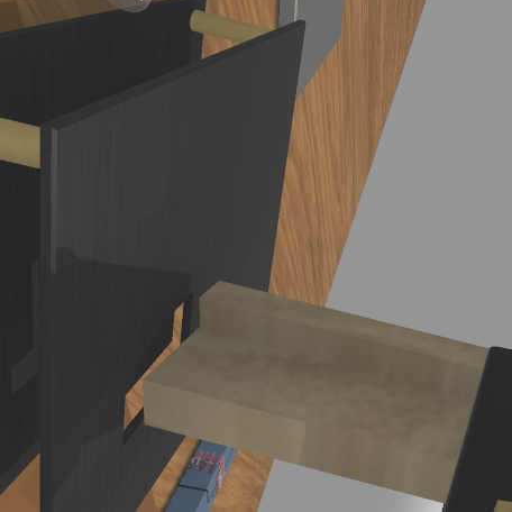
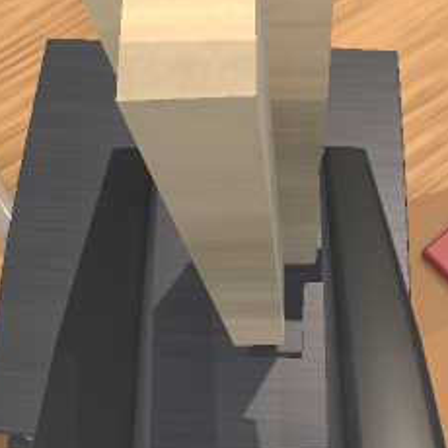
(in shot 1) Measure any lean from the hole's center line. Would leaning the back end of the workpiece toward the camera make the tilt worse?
Yes
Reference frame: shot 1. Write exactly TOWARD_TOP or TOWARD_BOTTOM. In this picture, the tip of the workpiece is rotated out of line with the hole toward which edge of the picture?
TOWARD_TOP
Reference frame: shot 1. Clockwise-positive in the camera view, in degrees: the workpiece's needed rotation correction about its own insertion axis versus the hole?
2.7°
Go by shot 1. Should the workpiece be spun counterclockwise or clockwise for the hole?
Clockwise
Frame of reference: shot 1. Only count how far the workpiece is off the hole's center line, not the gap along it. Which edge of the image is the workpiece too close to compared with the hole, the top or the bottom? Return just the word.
top
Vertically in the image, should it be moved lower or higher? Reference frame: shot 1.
Lower
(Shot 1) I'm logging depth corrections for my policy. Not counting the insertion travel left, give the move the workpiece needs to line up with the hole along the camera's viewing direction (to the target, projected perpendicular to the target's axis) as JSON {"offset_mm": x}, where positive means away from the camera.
{"offset_mm": 1.6}
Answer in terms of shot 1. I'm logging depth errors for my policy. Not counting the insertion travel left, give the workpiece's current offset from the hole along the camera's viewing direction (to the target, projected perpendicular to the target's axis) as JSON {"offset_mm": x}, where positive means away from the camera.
{"offset_mm": -1.6}
